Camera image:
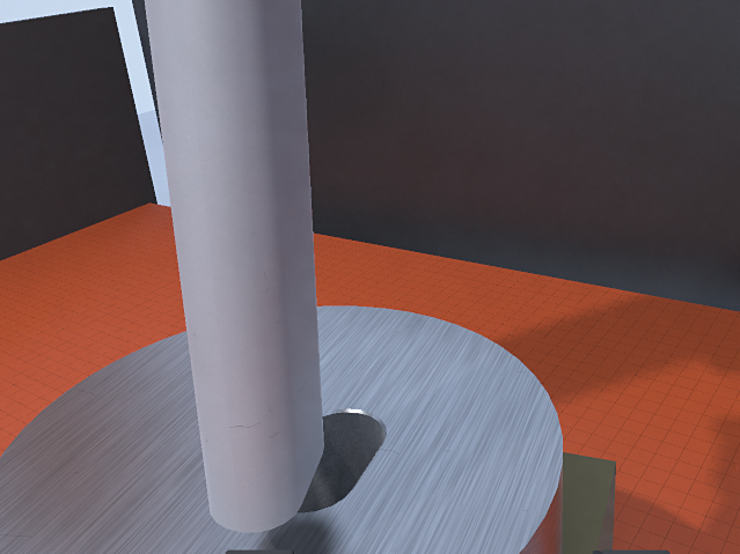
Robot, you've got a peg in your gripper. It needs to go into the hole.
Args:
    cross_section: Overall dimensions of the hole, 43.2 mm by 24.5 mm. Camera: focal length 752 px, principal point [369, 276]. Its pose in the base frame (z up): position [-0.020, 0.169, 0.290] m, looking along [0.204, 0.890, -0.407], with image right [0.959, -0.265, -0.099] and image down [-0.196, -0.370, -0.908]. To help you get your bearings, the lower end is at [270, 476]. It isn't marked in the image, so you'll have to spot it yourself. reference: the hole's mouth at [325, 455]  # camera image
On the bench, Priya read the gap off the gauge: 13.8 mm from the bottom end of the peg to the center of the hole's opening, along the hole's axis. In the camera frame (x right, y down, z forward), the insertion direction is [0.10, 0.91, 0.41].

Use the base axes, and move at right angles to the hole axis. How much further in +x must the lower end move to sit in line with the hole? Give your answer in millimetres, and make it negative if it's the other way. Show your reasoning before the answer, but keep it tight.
Move right ≈ 14.2 mm, along [1.00, -0.08, 0.00]
Move away from the camera ≈ 21.8 mm, along [0.08, 1.00, 0.00]
x: 14.2 × 1.0 + 21.8 × 0.08 = 15.9 mm
Final answer: 15.9

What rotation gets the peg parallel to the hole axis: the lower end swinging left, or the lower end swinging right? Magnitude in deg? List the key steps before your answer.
Lower end at [270, 476]
50 mm back along its center line: [252, 278]
If it were straight, that would be at [232, 281]
The difference has a component of 20.1 px right
At about 4.93 px/mm, that's 20.1 / 4.93 = 4.1 mm
Its top leans asin(4.1 / 50) = 5° that way, so its lower end points left
Final answer: right, 5°

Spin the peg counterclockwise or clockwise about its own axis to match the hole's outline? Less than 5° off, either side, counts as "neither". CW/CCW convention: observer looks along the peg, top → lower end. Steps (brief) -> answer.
Across its lower end, its midline runs from [231, 472] to [309, 480]
Matched to the hole, that would run from [235, 466] to [305, 486]
So it's rolled about 13° counterclockwise
Final answer: clockwise

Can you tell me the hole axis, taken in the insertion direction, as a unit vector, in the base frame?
[0.00, 0.00, -1.00]

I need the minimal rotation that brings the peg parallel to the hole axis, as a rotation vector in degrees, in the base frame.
[0, -5, 0]

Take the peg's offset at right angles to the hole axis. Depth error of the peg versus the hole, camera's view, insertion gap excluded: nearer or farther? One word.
nearer

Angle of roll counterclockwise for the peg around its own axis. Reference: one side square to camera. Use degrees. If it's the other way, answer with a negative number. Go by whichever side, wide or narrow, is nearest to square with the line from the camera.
-21

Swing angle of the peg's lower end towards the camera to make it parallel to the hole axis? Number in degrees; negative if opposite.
0

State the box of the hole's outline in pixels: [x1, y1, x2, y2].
[261, 410, 383, 510]

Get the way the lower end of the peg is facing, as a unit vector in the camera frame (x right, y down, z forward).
[0.02, 0.92, 0.39]

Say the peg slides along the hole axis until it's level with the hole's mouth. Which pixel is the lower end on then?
[278, 522]
